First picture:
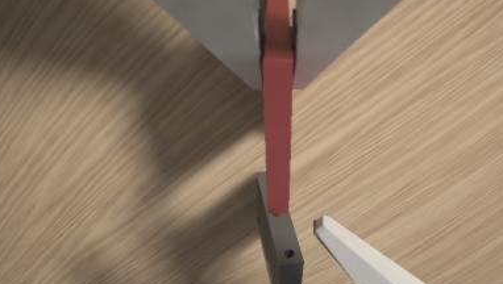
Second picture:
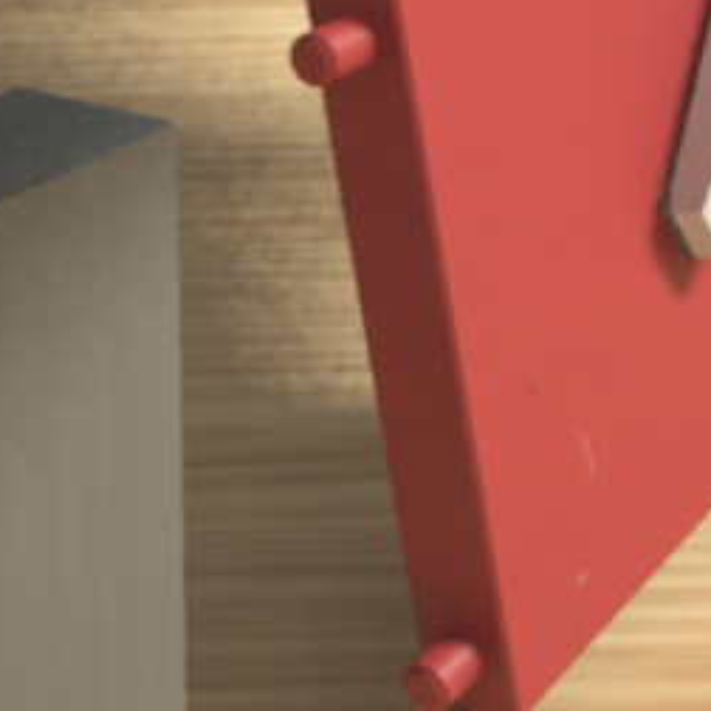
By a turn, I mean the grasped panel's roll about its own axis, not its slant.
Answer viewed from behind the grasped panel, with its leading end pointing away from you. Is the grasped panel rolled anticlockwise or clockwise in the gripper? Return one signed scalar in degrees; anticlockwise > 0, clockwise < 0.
0
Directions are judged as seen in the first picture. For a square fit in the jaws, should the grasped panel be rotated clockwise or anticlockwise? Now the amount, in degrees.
0°
